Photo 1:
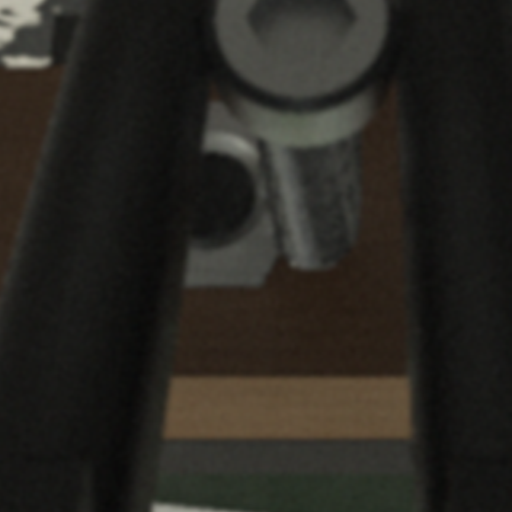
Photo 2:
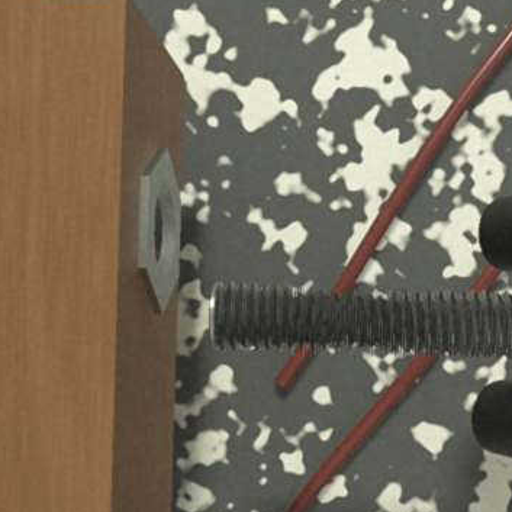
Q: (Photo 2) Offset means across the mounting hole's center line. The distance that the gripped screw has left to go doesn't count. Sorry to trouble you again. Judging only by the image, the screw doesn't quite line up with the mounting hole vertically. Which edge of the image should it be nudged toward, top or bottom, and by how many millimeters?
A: Top, 12.1 mm
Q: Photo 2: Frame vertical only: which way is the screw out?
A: Toward the bottom
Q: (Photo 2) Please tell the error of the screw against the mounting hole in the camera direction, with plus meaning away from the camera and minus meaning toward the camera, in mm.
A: -7.6 mm
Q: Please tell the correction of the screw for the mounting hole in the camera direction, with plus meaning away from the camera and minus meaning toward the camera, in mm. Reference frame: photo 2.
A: +7.6 mm
